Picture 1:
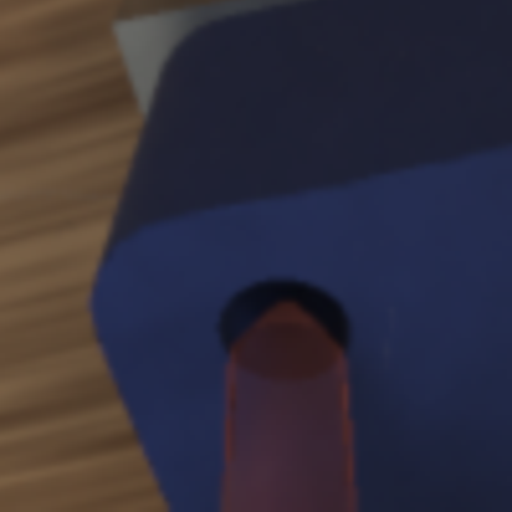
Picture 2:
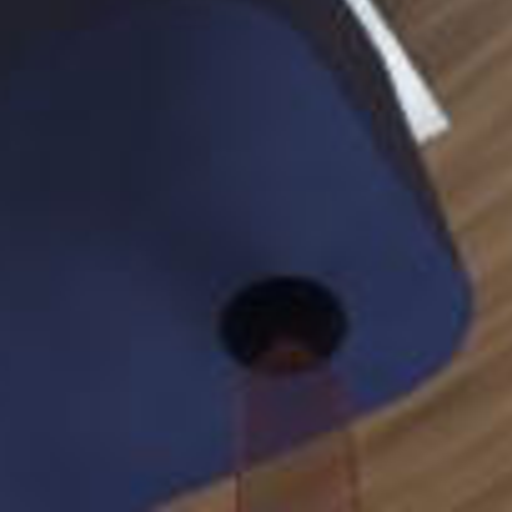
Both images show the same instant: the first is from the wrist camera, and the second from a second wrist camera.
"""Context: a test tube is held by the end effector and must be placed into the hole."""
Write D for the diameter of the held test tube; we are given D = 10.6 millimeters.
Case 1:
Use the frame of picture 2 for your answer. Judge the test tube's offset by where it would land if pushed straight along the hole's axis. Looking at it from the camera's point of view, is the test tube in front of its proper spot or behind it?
behind
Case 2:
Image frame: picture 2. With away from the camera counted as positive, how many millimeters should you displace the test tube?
-3 mm
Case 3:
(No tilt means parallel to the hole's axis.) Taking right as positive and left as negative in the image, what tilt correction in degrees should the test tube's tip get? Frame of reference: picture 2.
-3°
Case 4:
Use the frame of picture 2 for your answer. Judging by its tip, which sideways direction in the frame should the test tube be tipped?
Left
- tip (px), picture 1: [286, 312]
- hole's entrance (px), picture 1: [284, 331]
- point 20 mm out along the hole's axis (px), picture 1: [274, 447]
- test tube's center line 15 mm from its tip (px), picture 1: [287, 398]
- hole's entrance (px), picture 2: [283, 327]
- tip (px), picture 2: [288, 347]
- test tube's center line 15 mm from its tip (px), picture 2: [293, 433]
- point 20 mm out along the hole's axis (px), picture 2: [302, 444]
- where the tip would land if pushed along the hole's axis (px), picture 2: [288, 346]
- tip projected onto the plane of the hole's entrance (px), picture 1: [286, 311]
